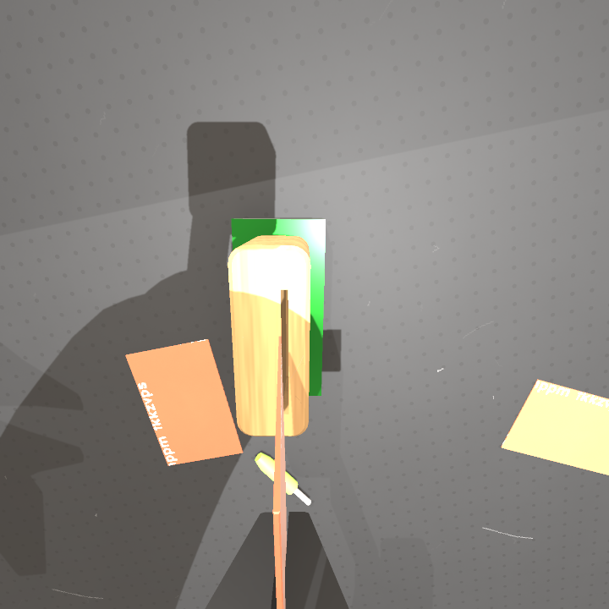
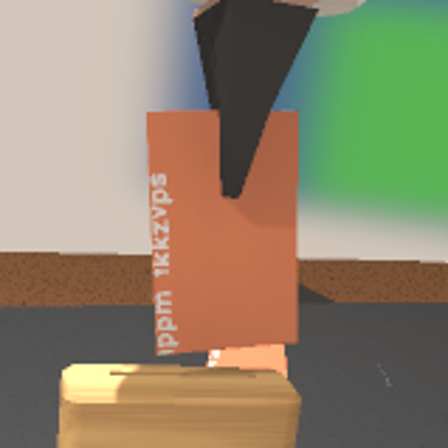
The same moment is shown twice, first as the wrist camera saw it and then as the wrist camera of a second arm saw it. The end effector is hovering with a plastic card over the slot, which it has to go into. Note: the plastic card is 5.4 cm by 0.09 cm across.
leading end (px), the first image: (282, 402)
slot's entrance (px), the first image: (285, 355)
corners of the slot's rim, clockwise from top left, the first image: (280, 289), (288, 289), (288, 414), (282, 414)
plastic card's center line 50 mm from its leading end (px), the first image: (282, 494)
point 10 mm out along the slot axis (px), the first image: (283, 366)
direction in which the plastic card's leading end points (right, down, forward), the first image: [-0.07, -0.16, 0.98]
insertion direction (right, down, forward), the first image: [0.00, -0.28, 0.96]
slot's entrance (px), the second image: (185, 374)
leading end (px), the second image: (228, 348)
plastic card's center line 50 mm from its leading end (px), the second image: (226, 215)
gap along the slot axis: 11 mm
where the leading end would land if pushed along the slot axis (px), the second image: (225, 375)
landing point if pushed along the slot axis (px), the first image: (283, 387)
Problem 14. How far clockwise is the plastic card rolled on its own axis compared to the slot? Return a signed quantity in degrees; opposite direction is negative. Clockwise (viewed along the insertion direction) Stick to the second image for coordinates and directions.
-1
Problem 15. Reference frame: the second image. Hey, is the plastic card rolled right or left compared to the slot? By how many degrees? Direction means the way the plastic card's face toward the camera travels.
right, 1 degree
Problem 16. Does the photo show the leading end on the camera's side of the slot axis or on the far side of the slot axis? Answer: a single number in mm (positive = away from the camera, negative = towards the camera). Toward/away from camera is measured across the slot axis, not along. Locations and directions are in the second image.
3
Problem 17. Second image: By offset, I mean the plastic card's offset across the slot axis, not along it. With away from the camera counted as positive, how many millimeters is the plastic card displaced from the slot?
3 mm
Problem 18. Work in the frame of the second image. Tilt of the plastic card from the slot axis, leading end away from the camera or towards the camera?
towards
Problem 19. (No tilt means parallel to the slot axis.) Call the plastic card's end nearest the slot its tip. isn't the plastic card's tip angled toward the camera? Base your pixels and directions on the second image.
yes
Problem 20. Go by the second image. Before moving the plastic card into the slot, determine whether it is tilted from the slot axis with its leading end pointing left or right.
right
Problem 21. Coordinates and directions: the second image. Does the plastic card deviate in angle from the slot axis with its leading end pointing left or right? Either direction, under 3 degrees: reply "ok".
right
